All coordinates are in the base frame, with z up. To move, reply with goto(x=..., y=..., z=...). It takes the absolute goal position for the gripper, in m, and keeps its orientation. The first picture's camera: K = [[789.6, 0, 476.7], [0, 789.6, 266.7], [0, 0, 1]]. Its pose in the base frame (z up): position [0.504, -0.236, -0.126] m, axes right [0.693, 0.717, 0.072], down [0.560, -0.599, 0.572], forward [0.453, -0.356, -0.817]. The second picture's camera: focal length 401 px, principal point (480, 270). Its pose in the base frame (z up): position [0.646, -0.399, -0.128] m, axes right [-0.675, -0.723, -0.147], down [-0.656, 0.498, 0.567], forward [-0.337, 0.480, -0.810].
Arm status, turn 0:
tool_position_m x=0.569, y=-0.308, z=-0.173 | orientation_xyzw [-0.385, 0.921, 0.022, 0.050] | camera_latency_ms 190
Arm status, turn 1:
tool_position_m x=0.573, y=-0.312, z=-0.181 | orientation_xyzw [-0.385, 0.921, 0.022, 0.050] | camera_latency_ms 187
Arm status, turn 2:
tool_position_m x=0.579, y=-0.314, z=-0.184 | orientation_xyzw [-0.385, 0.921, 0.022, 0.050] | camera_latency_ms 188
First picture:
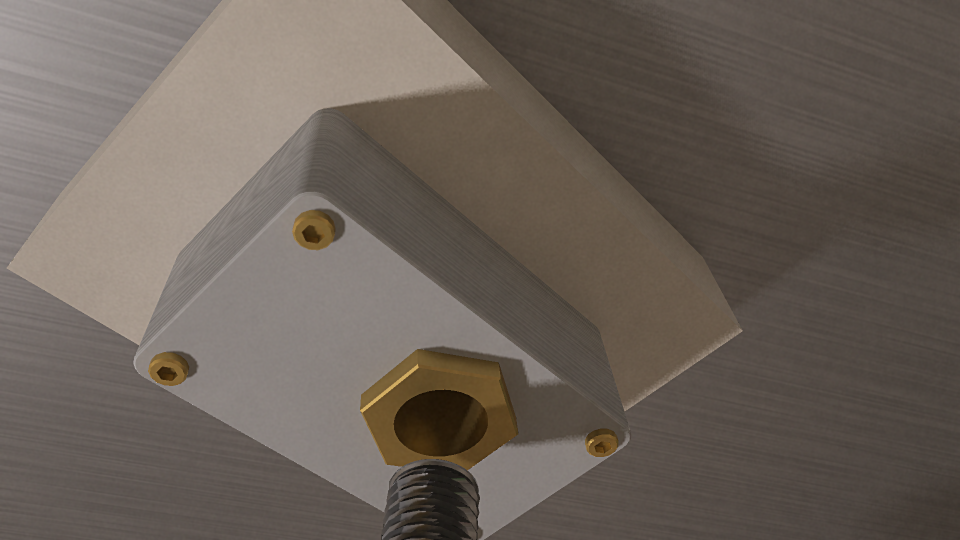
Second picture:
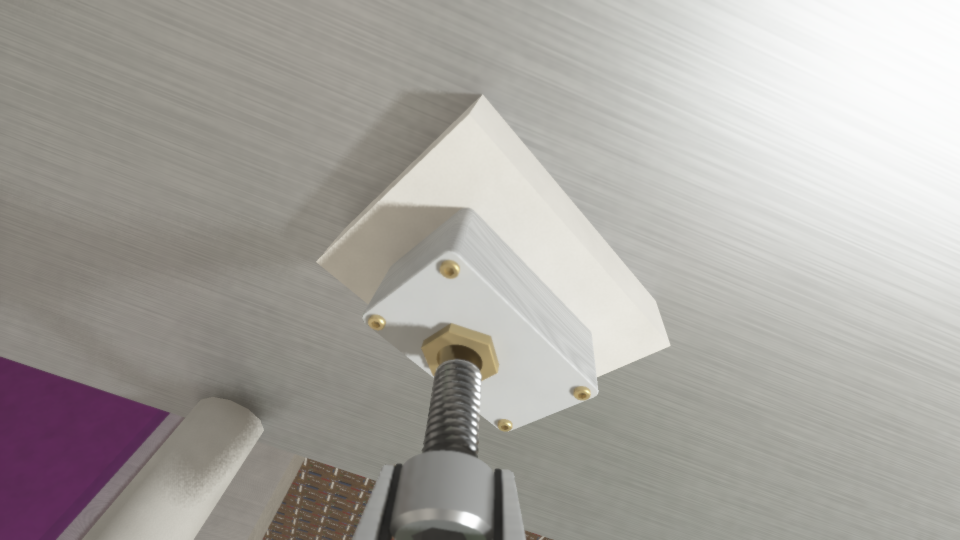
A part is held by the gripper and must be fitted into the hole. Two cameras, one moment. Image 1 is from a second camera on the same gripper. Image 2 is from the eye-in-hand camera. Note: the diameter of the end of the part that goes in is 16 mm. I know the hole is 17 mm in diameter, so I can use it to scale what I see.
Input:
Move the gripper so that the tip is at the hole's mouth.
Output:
goto(x=0.577, y=-0.309, z=-0.194)
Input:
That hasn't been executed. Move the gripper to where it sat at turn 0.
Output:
goto(x=0.569, y=-0.308, z=-0.173)
